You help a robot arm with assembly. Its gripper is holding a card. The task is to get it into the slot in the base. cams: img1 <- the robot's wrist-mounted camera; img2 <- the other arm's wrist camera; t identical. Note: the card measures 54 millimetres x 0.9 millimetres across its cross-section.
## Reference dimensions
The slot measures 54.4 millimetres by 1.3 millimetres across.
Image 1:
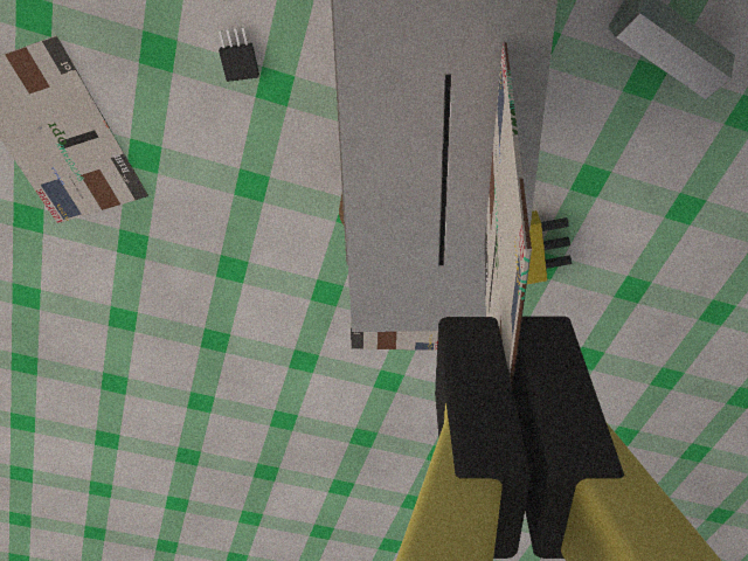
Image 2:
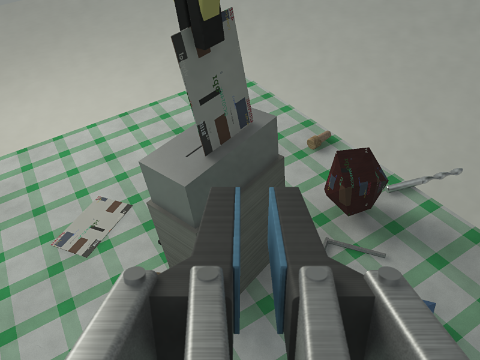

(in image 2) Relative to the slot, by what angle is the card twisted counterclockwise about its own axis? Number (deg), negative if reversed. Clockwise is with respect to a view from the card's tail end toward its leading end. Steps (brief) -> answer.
Across its leading end, its midline runs from x=206, y=155 to x=252, y=122
Matched to the slot, that would run from x=207, y=155 to x=251, y=122
So it's rolled about 1° clockwise
=> -1
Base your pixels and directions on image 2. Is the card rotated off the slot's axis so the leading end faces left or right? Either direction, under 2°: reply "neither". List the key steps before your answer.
Leading end at x=230, y=137
50 mm back along its center line: x=215, y=75
If it were straight, that would be at x=221, y=76
The difference has a component of 5.6 px left
At about 1.48 px/mm, that's 5.6 / 1.48 = 3.8 mm
Its tail end leans asin(3.8 / 50) = 4° that way, so its leading end points right
=> Right
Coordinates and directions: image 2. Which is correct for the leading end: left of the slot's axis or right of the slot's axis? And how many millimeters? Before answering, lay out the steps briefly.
Leading end at x=230, y=137, slot at x=211, y=138
Gap along the axis ≈ 0.4 mm
Pushed straight in, it lands at x=230, y=138
Its miss has a component of 18.4 px right
Scale that way ≈ 1.32 px/mm
Offset = 18.4 / 1.32 = 13.9 mm
=> 13.9 mm right
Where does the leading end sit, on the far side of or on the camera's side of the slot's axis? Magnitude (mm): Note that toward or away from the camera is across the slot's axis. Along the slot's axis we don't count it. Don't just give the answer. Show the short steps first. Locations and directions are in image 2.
Image 2: leading end at x=230, y=137, slot at x=211, y=138
Image 1: leading end at x=494, y=150, slot at x=444, y=178
Let g be the gap along the axis, d the offset away from image 2's camera, and s the offset to the right in image 2
s ≈ 13.9 mm
In image 2 it looks -2.0 mm out along the axis: 0.83 g + 0.56 d - 0.02 s = -2.0
In image 1 it looks -4.7 mm out along the axis: 0.47 g - 0.7 d - 0.54 s = -4.7
Solving: g = 0.4 mm, d = -3.7 mm
=> 3.7 mm to the camera's side
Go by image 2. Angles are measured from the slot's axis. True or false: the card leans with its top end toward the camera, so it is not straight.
False
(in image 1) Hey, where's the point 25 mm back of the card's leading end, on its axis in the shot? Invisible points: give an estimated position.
x=497, y=200
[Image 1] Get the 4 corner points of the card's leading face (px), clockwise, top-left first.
x=502, y=48, x=506, y=48, x=488, y=237, x=484, y=237
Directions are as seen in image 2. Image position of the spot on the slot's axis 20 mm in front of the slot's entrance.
x=207, y=115
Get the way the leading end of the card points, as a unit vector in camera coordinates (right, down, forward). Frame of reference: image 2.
[0.18, 0.78, 0.60]
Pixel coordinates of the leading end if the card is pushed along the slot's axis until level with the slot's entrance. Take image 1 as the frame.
x=494, y=150
